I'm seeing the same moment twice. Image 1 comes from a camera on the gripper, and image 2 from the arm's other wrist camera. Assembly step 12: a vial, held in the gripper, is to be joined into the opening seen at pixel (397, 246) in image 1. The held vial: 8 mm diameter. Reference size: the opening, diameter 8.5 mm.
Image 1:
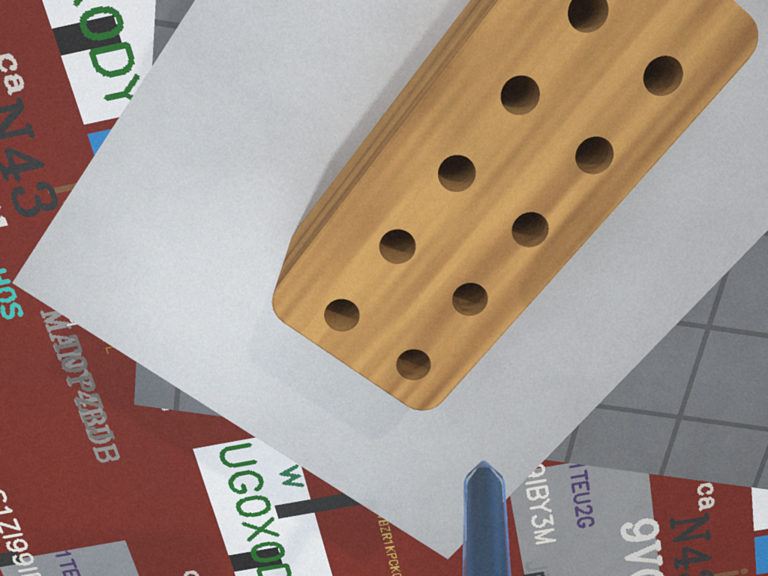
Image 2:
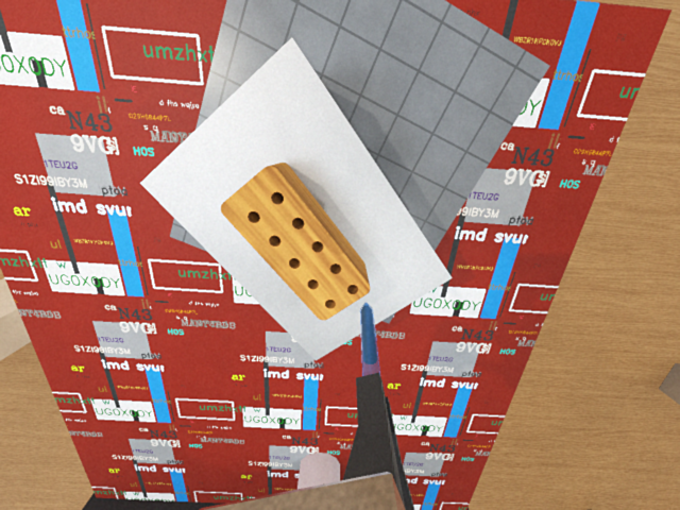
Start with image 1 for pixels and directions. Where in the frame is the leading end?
x=483, y=464
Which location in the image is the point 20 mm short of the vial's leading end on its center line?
x=485, y=525
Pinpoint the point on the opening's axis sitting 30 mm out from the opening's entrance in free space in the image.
x=399, y=295
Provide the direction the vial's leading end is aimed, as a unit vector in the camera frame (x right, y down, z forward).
[0.09, -0.35, 0.93]
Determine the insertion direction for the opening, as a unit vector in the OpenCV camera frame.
[0.00, -0.37, 0.93]
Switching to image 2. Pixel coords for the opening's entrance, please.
x=313, y=284
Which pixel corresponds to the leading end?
x=366, y=303
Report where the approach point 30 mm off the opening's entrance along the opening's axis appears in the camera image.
x=308, y=305
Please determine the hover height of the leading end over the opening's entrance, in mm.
39
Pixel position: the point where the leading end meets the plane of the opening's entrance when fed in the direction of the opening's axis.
x=361, y=275
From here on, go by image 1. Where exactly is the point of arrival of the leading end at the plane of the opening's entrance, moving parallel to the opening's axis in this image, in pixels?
x=466, y=375
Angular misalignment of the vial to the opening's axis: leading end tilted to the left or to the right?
right
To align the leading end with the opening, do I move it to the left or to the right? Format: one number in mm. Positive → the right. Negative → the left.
-12
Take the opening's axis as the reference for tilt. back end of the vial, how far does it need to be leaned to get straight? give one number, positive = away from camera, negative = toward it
+2°
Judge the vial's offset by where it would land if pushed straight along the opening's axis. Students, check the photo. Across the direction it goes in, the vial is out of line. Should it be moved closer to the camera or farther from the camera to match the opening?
Closer
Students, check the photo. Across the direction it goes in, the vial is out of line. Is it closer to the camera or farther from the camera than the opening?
Farther
